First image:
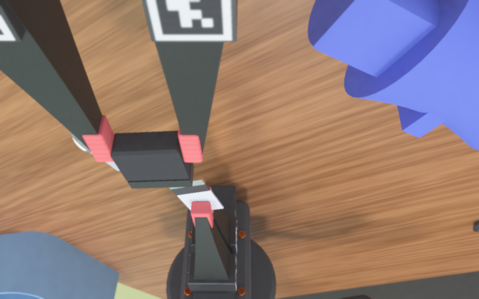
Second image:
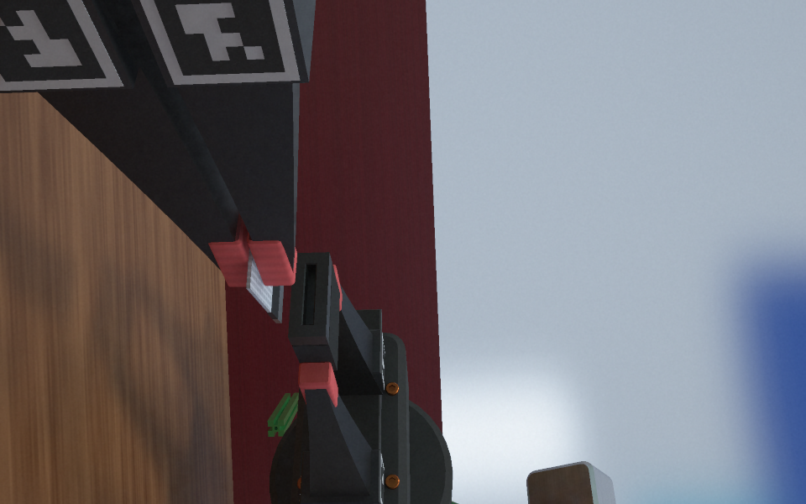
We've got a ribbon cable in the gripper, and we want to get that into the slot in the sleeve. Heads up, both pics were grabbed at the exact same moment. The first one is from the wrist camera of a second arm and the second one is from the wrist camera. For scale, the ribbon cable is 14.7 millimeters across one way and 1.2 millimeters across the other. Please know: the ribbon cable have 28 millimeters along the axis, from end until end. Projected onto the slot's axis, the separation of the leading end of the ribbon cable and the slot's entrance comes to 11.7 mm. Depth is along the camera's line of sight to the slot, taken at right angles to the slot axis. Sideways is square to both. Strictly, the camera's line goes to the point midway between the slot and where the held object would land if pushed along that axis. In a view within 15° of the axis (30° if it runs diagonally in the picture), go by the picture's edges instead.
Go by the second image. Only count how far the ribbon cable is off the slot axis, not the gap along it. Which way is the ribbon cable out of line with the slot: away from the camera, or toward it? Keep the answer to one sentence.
It is out of line toward the camera.
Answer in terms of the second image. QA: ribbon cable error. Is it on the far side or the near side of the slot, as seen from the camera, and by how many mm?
Near side, 3.1 mm
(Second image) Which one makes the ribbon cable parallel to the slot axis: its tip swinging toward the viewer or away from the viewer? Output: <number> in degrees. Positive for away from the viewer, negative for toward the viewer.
-10
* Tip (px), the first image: (184, 181)
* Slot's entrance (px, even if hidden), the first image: (163, 177)
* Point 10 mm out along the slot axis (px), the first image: (169, 189)
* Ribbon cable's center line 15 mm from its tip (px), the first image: (197, 197)
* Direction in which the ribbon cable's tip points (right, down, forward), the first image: [-0.27, -0.51, -0.82]
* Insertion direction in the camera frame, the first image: [-0.09, -0.53, -0.84]
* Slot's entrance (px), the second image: (309, 293)
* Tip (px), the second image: (280, 291)
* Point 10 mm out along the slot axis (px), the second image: (302, 274)
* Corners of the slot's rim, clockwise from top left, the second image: (306, 264), (315, 263), (312, 323), (302, 324)
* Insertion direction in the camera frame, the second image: [0.04, 0.49, 0.87]
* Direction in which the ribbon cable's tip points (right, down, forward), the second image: [0.04, 0.32, 0.95]
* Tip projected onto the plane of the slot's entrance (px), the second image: (290, 313)
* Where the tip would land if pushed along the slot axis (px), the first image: (177, 166)
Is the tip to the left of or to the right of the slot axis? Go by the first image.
Right
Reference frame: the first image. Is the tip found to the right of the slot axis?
Yes
